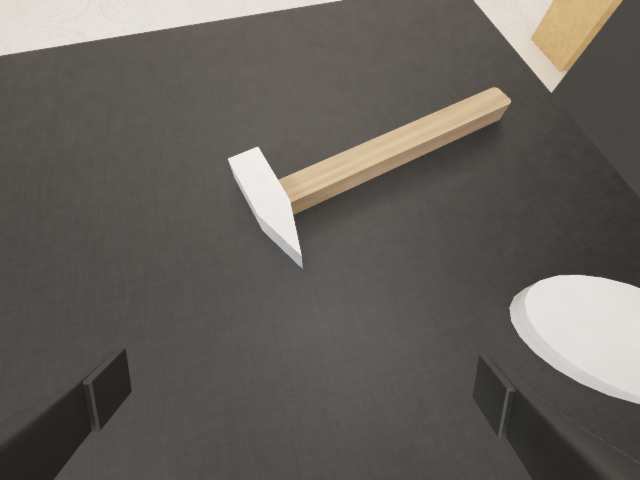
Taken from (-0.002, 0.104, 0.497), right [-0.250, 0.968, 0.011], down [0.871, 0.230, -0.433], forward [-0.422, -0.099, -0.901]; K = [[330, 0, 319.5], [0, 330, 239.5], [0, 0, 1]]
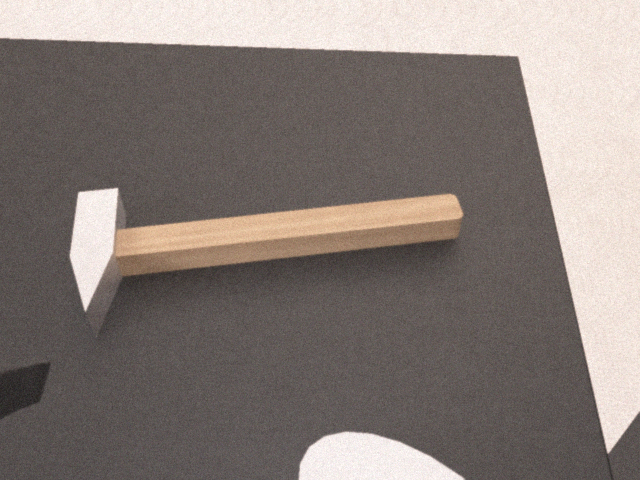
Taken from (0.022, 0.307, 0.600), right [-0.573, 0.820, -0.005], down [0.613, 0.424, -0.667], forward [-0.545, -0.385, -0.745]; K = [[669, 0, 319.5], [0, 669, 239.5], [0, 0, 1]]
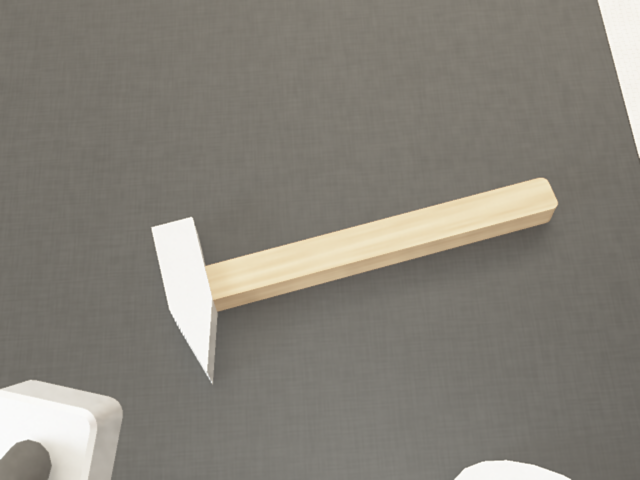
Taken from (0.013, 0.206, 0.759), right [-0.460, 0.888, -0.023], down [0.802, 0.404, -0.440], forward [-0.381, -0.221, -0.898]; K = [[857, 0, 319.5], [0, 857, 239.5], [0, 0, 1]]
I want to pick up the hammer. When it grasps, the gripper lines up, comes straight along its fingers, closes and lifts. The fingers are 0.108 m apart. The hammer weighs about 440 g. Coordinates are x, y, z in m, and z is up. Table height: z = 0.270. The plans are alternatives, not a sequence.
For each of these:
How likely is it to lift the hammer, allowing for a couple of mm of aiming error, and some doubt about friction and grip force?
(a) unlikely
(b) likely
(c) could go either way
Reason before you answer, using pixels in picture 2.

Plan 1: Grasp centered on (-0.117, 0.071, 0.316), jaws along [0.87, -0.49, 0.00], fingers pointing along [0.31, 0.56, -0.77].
Open fingertips: (22, 279) and (211, 216)
Their height above the table: 0.046 m
Way in: clear.
Between the pads: nothing. They close 0.021 m short of it.
Answer: a

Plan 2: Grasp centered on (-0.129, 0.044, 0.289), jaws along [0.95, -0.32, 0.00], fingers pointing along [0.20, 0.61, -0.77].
Open fingertips: (28, 285) and (190, 207)
Their height above the table: 0.019 m
Way in: clear.
The fingers overlap it by 0.014 m from their tips.
They meet a corner or a slope.
That's too steep for friction to hold.
Answer: a
